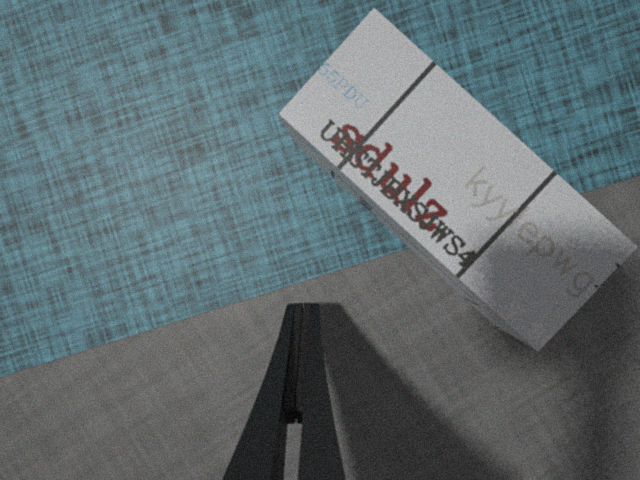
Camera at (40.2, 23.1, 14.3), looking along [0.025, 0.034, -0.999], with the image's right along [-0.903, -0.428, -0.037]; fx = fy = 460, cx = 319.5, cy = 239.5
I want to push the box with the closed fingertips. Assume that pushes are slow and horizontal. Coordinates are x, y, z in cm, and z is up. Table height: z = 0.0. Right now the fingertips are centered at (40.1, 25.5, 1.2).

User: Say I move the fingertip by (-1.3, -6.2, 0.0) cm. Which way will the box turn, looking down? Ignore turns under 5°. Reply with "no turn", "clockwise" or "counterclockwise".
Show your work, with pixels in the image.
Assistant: The push goes from (303, 309) to (440, 129).
In the image, it goes mostly up.
The center of mass is at (440, 186).
The push's line passes left of the center of mass.
Pushing up, left of the center of mass, turns it clockwise.
Answer: clockwise
